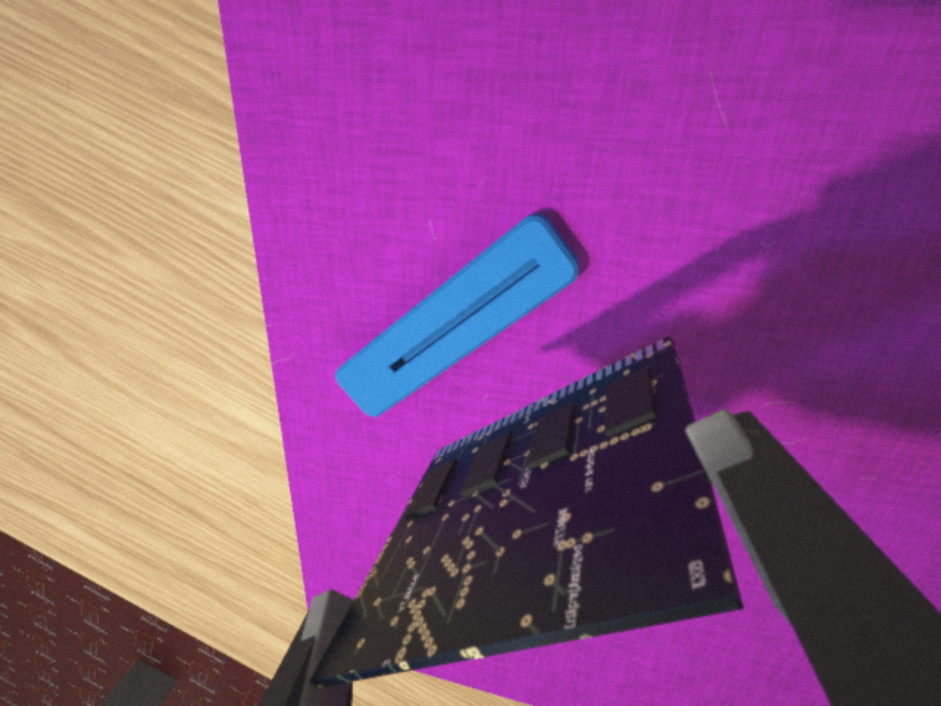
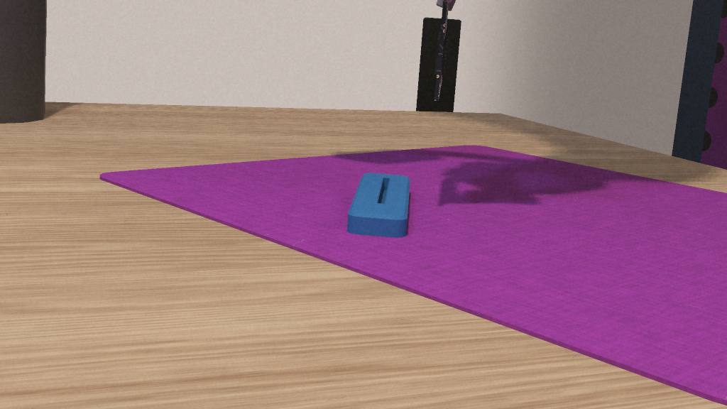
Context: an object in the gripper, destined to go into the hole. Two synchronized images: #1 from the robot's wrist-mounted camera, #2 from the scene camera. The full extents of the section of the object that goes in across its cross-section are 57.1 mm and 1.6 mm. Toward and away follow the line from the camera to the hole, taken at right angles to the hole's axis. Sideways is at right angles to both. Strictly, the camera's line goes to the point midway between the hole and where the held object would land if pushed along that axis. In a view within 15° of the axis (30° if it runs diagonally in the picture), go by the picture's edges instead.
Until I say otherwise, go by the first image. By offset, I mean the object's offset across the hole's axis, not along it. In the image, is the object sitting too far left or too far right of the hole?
Right

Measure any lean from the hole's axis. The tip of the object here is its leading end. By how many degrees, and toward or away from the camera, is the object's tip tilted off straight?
3 degrees, toward the camera.

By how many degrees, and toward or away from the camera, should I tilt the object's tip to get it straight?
3 degrees, away from the camera.

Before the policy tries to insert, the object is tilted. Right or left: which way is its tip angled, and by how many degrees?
Right, 2 degrees

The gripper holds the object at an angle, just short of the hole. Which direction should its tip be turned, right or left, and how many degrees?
Left, 2 degrees

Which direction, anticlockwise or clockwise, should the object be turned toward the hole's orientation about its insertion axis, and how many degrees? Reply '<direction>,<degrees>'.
anticlockwise,2

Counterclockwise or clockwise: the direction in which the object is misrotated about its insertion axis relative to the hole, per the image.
clockwise

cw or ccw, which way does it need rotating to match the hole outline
ccw
